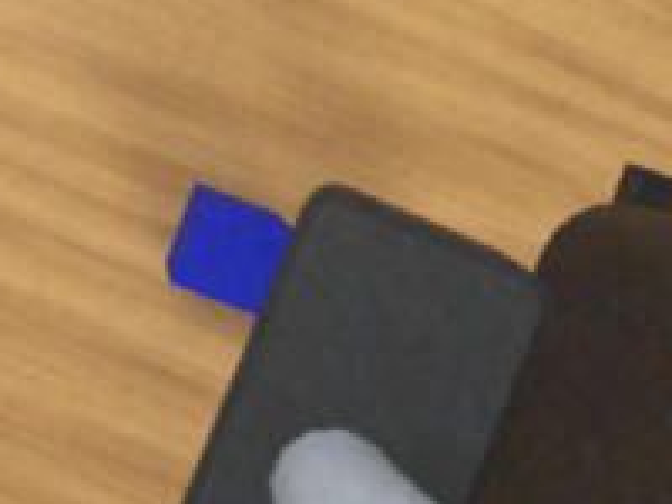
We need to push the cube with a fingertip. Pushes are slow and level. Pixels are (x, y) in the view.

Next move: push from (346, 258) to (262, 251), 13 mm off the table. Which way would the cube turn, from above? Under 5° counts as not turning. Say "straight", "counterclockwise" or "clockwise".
straight
